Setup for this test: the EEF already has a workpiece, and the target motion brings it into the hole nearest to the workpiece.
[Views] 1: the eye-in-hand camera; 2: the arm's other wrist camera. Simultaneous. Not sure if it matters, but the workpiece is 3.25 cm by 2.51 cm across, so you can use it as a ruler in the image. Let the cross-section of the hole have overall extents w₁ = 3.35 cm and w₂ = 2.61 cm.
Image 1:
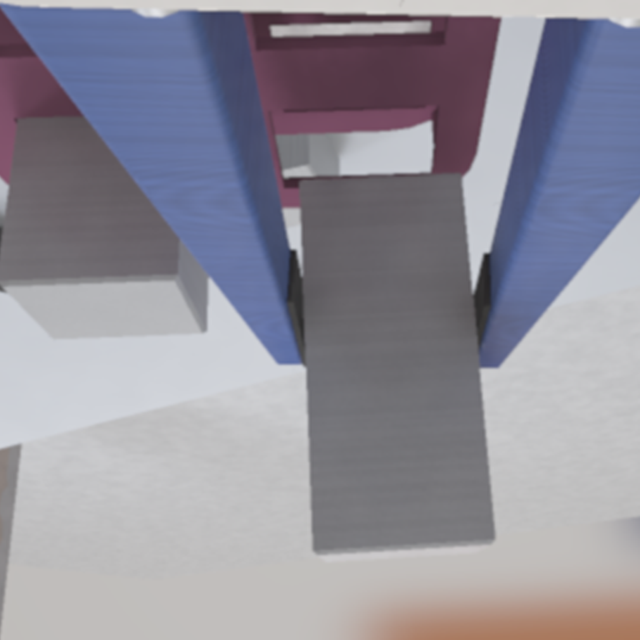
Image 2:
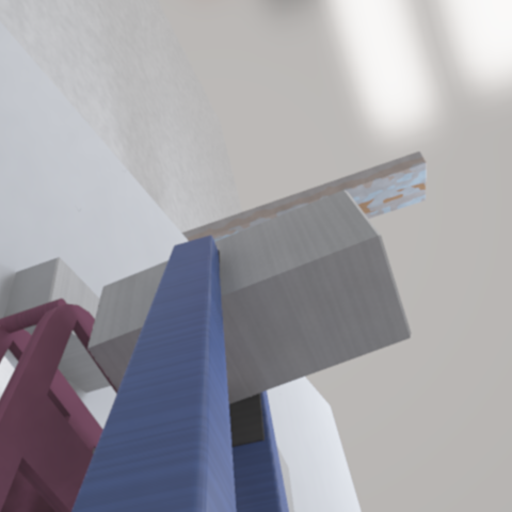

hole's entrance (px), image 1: (355, 150)
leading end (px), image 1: (380, 204)
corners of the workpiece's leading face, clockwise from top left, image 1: (303, 179), (457, 172), (447, 226), (312, 233)
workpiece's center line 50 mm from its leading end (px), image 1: (394, 432)
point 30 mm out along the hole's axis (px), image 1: (360, 276)
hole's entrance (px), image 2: (94, 396)
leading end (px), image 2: (122, 358)
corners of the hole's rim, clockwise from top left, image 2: (77, 319), (130, 398), (113, 479), (46, 394)
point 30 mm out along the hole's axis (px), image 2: (196, 367)
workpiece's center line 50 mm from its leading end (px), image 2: (292, 293)
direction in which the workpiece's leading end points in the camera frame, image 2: [-0.92, 0.38, 0.10]
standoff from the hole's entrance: 10 mm
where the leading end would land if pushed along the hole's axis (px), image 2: (91, 367)
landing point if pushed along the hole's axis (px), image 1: (378, 166)
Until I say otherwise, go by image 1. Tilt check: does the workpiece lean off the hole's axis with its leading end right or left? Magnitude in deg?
left, 1 degree
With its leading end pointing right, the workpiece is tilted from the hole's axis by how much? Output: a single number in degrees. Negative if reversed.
-1
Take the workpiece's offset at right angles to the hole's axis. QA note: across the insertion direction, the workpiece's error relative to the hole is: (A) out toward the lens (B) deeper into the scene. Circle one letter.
B
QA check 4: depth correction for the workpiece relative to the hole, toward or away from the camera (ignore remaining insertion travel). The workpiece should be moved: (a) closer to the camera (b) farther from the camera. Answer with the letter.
a
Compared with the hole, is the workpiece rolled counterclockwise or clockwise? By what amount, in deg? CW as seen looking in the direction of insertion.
0 degrees
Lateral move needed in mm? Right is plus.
-5 mm
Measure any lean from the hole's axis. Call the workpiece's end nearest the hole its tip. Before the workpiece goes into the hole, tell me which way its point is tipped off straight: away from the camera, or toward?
Toward
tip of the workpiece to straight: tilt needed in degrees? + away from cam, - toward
+5°
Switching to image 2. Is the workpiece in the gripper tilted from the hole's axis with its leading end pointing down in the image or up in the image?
down
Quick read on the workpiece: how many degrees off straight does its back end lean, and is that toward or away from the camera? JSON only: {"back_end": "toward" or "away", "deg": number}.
{"back_end": "away", "deg": 3}
